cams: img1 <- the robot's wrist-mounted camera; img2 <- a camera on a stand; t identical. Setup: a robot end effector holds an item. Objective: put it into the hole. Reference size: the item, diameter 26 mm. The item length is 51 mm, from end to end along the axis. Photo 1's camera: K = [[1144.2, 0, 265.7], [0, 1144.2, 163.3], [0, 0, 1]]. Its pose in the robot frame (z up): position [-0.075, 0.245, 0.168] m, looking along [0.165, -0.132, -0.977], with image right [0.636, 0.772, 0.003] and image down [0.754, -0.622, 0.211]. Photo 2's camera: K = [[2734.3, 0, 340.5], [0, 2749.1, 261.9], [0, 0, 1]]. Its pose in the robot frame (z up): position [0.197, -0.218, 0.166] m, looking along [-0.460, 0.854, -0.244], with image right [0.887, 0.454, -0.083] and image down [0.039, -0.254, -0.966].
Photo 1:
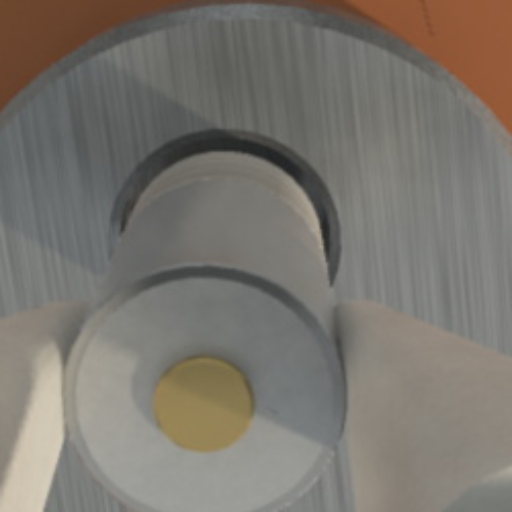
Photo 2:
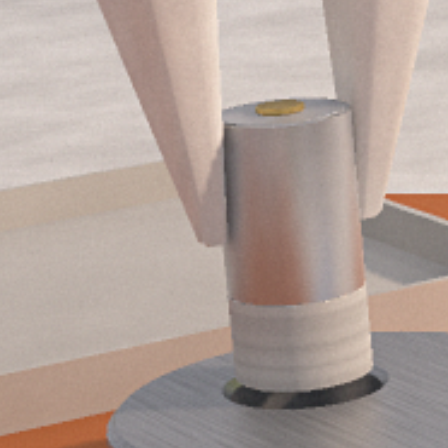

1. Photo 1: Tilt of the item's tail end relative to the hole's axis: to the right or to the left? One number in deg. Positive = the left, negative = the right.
0
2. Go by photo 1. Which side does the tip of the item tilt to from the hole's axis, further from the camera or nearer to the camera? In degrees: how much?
0 deg
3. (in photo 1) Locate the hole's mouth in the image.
[224, 243]
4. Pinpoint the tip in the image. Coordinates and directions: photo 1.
[224, 246]
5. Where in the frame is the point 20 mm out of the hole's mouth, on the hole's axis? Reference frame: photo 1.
[219, 290]
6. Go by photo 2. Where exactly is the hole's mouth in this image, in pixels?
[305, 383]
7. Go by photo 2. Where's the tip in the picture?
[304, 372]
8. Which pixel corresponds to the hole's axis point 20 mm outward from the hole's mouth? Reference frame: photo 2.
[296, 280]
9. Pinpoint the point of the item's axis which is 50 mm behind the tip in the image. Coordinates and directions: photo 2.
[280, 111]
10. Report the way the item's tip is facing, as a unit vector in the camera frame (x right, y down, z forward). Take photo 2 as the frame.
[0.09, 0.97, 0.24]
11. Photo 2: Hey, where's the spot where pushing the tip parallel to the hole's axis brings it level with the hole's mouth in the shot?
[305, 383]
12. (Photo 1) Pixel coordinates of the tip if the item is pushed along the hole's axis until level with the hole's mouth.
[224, 241]
